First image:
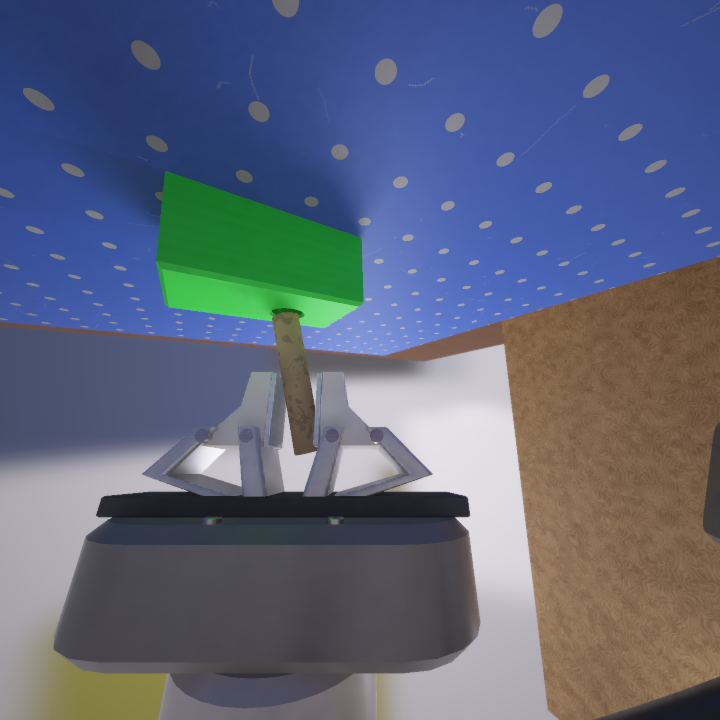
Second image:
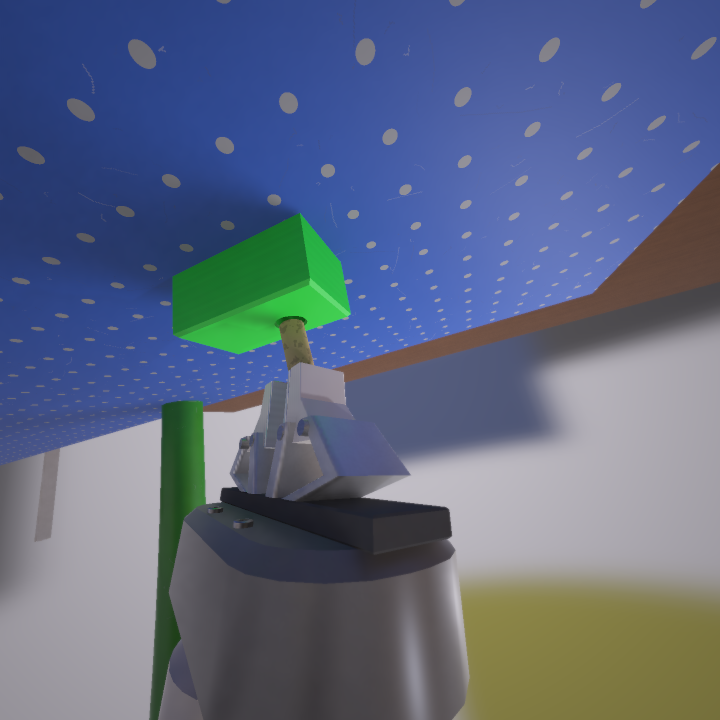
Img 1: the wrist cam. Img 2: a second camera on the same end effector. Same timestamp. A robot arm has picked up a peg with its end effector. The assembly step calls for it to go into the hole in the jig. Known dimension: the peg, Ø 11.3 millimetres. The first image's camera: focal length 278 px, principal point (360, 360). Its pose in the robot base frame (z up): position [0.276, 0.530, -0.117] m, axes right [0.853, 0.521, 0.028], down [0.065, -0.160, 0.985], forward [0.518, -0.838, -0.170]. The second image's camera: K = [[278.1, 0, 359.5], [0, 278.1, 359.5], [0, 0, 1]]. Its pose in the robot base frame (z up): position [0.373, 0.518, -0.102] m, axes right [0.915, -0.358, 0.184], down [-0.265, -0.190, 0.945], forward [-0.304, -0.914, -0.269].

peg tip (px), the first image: (285, 317)
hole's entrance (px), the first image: (287, 314)
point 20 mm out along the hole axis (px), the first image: (286, 359)
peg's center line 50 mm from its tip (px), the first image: (305, 432)
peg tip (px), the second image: (291, 326)
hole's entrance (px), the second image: (291, 323)
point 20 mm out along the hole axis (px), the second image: (296, 364)
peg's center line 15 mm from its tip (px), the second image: (298, 354)
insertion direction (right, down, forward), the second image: [-0.18, -0.95, 0.27]
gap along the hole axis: 1.2 mm
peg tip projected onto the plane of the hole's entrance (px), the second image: (291, 324)
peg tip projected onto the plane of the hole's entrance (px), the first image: (285, 314)

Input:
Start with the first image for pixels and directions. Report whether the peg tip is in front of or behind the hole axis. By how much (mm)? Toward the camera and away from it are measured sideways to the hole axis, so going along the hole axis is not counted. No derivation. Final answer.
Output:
behind, 0.7 mm

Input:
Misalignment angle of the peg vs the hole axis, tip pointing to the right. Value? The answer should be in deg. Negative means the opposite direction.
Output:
-10

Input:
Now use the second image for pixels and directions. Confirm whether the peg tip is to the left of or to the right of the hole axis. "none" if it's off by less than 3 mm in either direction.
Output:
none
